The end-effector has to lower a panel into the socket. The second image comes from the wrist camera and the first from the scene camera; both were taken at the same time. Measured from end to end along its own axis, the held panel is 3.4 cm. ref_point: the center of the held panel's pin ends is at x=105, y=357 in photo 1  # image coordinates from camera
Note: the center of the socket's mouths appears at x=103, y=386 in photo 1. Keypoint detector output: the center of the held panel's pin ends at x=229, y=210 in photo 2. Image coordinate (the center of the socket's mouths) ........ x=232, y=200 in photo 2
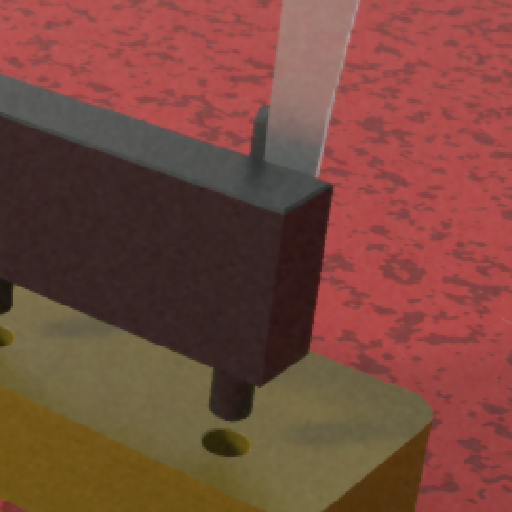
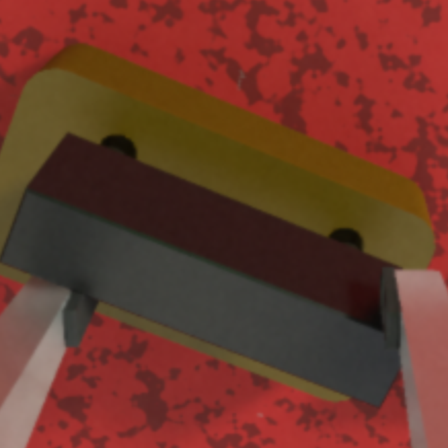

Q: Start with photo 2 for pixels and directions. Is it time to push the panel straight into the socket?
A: Yes. It's lined up and straight, so guide it straight in.
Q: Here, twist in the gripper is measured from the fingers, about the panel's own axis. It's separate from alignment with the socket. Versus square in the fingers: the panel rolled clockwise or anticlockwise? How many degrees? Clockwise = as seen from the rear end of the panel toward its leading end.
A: Clockwise, 23°
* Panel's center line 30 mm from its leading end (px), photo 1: x=120, y=164
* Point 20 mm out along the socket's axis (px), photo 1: x=113, y=263
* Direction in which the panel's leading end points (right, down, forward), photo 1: [0.00, 0.86, 0.51]
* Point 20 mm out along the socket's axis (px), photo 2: x=221, y=247
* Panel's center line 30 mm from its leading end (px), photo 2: x=212, y=289
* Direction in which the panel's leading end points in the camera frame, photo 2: [-0.01, -0.33, 0.95]
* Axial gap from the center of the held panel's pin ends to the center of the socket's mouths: 4.9 mm
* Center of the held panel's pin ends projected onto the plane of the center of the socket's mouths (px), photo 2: x=232, y=199
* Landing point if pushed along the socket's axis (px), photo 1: x=103, y=386
